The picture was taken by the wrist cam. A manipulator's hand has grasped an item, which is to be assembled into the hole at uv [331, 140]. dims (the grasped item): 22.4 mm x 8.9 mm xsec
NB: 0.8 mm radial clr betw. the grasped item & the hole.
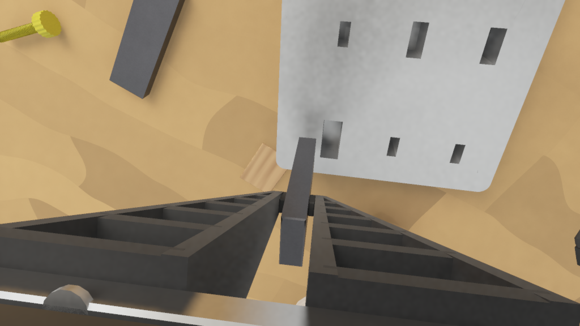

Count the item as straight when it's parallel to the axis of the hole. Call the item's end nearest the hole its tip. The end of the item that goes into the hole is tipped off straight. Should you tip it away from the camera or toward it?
toward
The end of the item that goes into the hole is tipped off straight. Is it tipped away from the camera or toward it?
away
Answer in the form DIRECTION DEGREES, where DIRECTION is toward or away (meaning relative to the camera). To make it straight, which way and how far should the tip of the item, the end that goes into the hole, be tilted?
toward 2
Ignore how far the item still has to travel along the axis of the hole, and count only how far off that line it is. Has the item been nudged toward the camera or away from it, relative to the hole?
Away from it
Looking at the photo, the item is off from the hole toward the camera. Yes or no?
No
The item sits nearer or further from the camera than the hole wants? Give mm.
Further, 3.2 mm.
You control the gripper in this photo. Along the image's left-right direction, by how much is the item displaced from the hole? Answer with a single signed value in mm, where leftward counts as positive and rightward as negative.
+12.1 mm
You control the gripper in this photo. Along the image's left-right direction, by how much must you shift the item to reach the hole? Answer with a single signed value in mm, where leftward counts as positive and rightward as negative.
-12.1 mm
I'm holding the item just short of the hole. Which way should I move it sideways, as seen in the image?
Right.
